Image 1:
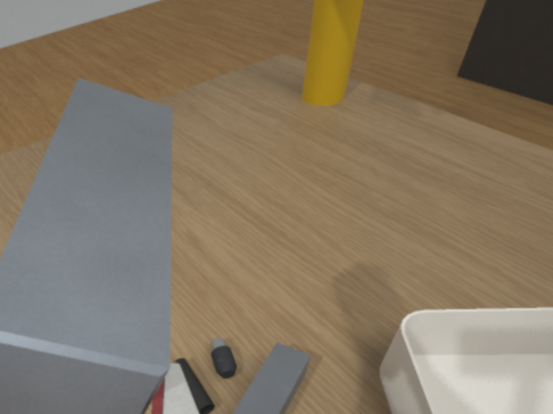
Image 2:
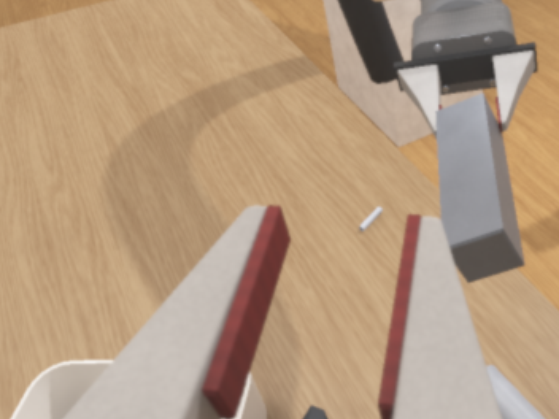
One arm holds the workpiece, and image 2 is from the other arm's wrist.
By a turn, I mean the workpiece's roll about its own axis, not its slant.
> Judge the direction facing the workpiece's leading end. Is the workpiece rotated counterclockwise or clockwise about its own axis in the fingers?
counterclockwise

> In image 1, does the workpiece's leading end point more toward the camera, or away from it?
away
